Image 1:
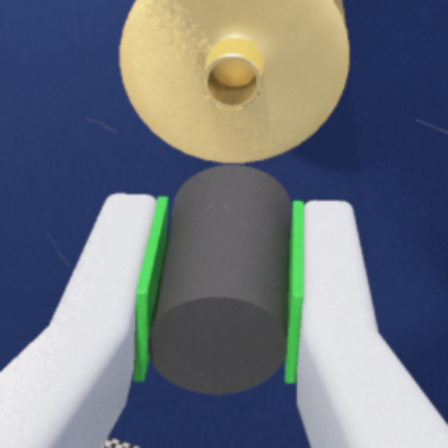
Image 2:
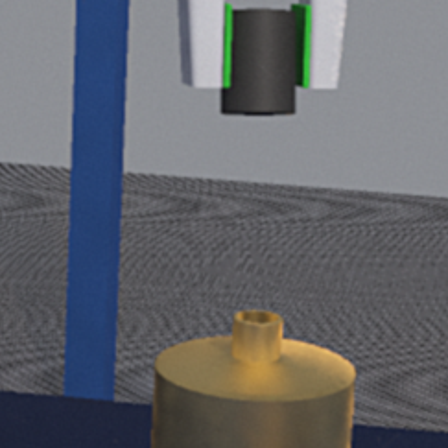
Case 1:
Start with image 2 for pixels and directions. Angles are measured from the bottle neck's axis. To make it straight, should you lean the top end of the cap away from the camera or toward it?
toward
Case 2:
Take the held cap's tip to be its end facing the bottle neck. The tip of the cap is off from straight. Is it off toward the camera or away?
toward
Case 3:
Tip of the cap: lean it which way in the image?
Left
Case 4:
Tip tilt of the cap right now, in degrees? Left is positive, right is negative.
-3°
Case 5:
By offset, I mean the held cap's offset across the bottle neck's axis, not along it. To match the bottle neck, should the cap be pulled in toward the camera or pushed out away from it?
Pushed out
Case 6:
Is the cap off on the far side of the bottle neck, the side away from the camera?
No
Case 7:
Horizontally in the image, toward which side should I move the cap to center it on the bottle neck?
The right.
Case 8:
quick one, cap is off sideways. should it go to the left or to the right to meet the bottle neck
to the right
